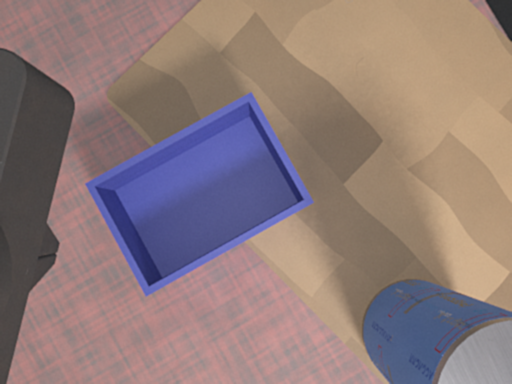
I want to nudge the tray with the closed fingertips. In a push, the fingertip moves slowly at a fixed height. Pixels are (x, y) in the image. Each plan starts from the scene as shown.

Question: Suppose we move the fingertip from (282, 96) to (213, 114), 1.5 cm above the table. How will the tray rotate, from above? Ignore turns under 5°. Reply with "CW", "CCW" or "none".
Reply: CCW

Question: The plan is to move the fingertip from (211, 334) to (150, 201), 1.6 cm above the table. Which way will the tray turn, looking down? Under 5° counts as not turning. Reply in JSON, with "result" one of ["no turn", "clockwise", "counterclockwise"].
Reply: {"result": "clockwise"}
